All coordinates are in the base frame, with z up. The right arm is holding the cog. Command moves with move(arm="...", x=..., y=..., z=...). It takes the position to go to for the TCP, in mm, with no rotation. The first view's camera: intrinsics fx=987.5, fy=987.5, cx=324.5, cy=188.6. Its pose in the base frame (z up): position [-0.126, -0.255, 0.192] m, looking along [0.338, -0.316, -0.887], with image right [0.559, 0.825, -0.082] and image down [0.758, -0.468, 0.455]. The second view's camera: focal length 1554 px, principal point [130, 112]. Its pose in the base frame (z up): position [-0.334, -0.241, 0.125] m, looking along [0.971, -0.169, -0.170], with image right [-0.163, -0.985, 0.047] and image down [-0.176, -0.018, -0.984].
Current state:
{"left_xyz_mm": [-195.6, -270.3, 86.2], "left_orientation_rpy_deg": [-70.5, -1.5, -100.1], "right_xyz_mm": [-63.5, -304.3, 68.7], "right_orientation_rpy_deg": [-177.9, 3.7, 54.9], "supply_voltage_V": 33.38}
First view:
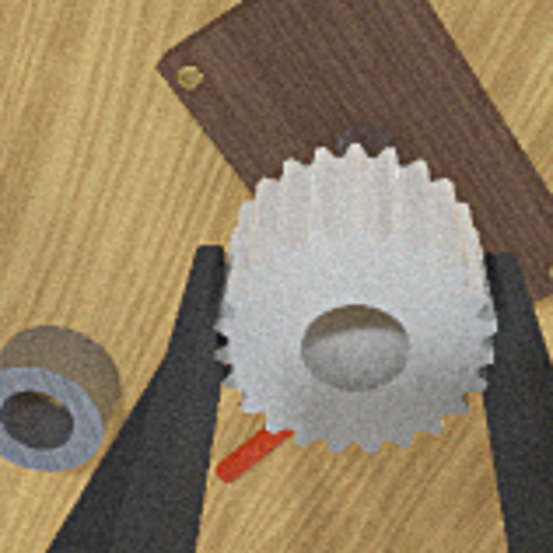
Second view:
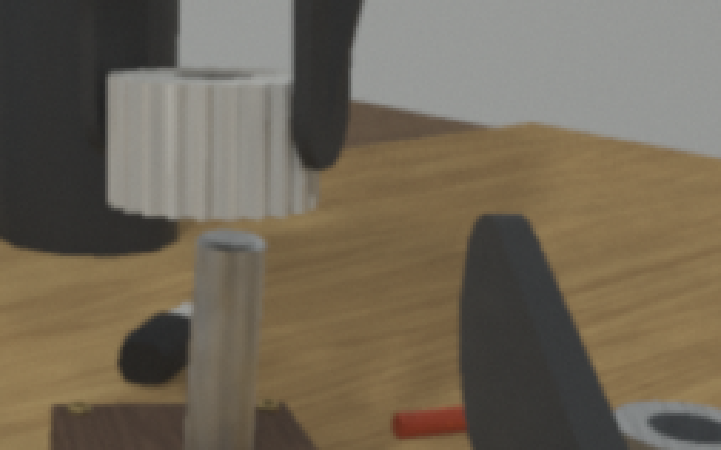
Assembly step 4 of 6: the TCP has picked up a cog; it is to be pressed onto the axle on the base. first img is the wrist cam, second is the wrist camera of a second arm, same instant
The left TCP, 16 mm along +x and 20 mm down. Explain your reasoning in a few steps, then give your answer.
Now at [-195.6, -270.3, 86.2]
Move by [16.0, 0.0, -20.0]
x: -195.6 + 16.0 = -179.6
y: -270.3 + 0.0 = -270.3
z: 86.2 - 20.0 = 66.2
Answer: move(arm="left", x=-179.6, y=-270.3, z=66.2)

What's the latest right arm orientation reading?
[-177.9, 3.7, 54.9]
